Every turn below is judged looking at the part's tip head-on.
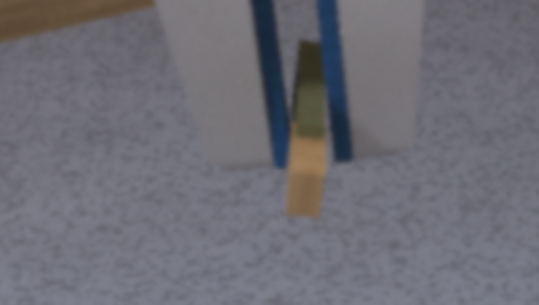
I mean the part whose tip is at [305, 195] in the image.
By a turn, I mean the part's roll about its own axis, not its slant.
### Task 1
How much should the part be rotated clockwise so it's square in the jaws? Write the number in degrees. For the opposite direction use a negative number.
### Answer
-12

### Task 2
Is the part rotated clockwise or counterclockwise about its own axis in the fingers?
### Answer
Clockwise
